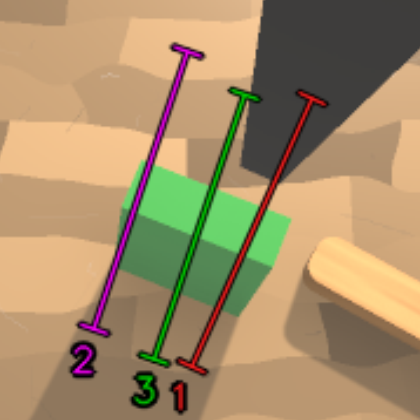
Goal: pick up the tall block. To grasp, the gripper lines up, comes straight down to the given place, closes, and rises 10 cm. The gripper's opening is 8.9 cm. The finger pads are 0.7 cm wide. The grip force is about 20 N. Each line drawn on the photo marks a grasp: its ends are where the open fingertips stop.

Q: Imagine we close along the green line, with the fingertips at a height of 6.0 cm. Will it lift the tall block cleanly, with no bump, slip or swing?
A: Yes
